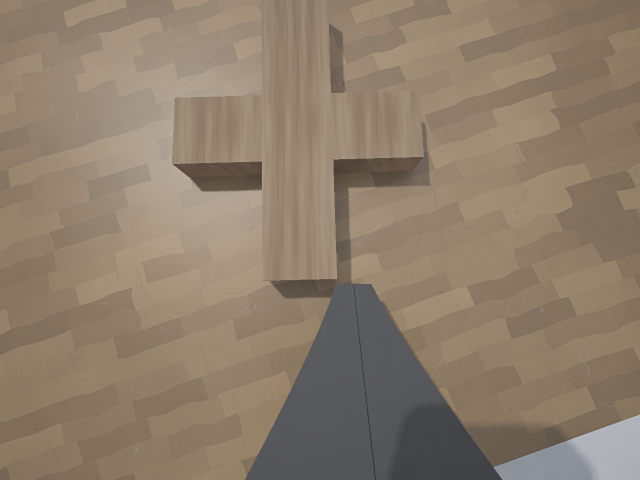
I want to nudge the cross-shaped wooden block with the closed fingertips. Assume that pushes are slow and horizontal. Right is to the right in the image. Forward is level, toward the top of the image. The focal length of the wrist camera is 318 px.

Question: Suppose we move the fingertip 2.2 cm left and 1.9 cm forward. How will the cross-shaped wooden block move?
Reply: It slides, and turns clockwise by about 15° (seen from above).

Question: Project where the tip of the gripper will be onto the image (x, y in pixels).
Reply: (297, 246)
